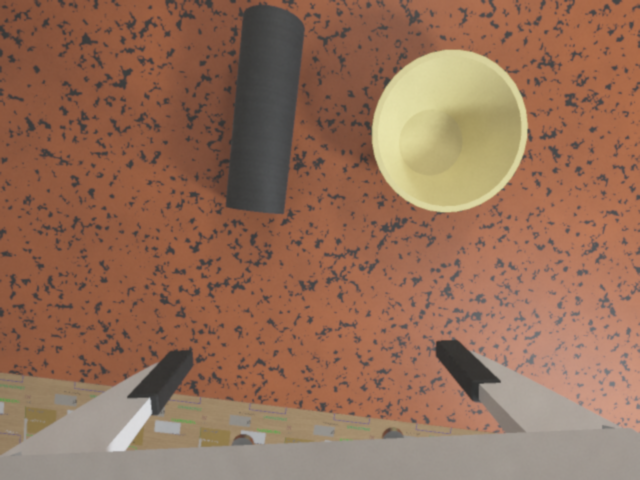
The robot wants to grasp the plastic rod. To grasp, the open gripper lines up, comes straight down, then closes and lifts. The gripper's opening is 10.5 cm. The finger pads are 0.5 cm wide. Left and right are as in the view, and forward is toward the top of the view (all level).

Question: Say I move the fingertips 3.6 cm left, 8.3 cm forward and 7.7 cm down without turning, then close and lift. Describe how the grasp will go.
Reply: It's held firmly, and lifts cleanly.

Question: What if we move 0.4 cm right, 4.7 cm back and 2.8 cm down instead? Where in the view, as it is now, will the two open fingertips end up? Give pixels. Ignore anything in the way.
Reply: (224, 414) and (418, 405)

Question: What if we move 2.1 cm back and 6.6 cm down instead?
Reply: (232, 338) and (394, 332)
